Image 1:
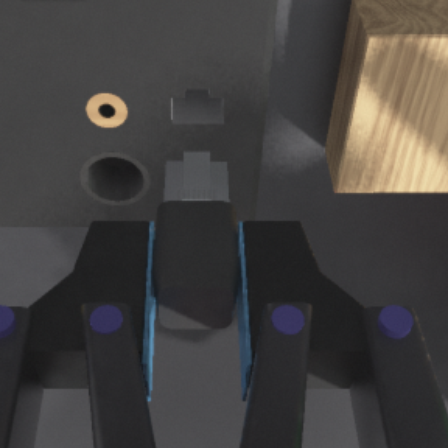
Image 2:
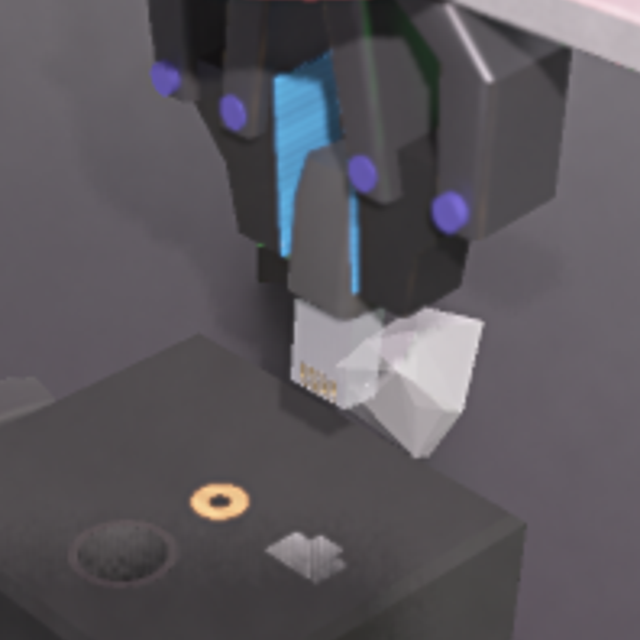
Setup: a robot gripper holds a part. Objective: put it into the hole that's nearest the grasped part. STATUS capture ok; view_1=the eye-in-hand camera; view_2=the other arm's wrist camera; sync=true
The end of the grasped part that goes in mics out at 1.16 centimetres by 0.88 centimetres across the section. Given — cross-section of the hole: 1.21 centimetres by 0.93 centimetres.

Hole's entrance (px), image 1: [197, 111]
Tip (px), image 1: [196, 174]
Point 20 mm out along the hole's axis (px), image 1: [197, 166]
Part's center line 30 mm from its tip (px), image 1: [195, 284]
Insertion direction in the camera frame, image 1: [0.00, -0.73, 0.68]
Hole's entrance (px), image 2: [306, 557]
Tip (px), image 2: [332, 389]
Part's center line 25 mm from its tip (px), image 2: [347, 229]
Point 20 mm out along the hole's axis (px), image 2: [308, 451]
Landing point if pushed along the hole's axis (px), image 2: [327, 543]
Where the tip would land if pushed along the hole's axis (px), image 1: [196, 92]

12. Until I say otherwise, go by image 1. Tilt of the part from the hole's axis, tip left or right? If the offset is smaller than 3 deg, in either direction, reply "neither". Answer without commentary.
neither

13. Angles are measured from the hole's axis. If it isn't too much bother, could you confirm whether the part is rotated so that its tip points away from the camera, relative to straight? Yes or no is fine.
Yes

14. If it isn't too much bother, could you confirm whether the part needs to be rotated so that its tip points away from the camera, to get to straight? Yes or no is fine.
No

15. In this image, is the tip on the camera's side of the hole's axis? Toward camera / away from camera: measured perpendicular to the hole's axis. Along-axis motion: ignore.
Yes

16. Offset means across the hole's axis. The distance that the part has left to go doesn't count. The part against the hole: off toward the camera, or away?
toward the camera

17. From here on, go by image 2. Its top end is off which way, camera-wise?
Away from the camera.

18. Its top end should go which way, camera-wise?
Toward the camera.
